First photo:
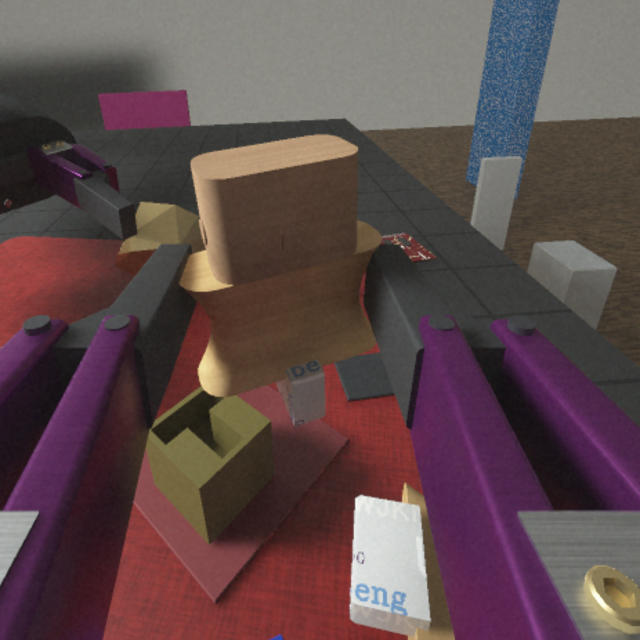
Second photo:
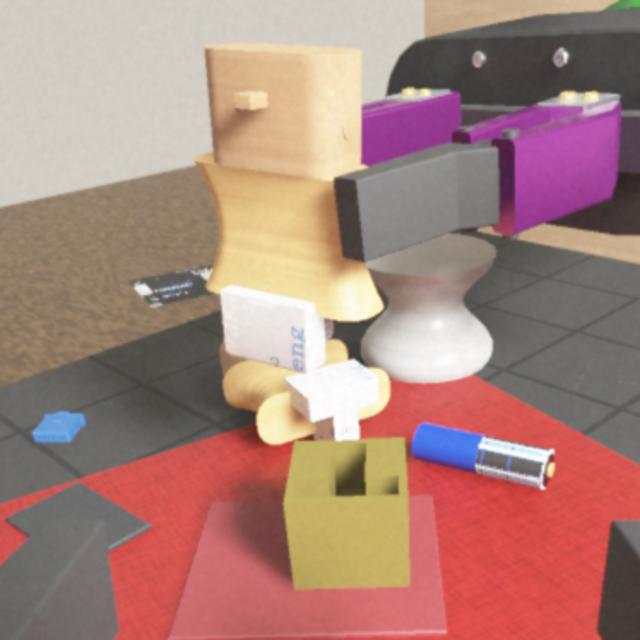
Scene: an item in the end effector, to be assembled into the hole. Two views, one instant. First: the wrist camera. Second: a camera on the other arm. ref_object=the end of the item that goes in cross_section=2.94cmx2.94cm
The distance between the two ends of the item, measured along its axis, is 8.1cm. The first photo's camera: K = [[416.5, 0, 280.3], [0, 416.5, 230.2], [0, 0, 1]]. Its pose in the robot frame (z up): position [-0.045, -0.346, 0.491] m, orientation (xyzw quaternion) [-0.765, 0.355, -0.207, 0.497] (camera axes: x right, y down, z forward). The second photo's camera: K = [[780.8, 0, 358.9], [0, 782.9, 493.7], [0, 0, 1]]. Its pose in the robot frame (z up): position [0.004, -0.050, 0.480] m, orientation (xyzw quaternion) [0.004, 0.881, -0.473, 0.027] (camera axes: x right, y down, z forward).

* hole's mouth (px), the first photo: (206, 425)
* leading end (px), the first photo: (293, 388)
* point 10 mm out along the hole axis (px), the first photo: (203, 406)
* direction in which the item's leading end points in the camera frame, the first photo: [0.07, 0.88, 0.46]
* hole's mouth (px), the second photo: (347, 468)
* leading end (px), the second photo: (293, 348)
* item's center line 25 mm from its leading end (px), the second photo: (290, 268)
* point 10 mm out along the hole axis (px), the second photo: (345, 438)
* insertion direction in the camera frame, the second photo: [0.05, 0.83, 0.55]
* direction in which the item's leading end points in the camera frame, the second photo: [-0.01, 0.84, 0.55]
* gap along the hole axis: 25.7 mm
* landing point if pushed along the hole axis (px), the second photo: (301, 421)
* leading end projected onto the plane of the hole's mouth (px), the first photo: (295, 441)
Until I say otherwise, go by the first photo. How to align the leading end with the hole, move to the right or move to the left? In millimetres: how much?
left, 31.8 mm
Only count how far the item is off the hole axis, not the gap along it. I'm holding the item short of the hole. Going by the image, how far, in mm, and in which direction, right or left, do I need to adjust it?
31.8 mm, left
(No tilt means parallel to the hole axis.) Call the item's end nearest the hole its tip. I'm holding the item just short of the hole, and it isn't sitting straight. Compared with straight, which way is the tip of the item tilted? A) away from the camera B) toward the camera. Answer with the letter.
A
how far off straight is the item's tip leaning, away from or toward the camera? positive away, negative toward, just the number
+2°
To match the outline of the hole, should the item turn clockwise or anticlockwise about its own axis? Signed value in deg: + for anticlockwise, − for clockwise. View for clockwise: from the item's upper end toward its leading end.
29
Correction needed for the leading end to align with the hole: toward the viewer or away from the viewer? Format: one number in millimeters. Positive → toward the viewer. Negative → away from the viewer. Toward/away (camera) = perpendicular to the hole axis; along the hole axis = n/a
-12.7
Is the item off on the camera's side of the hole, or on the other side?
the camera's side
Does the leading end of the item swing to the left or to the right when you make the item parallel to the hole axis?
left
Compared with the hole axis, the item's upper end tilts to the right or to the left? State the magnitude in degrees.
left, 2°
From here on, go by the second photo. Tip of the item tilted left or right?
Left
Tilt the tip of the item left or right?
Right
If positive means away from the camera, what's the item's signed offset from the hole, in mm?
+31.6 mm
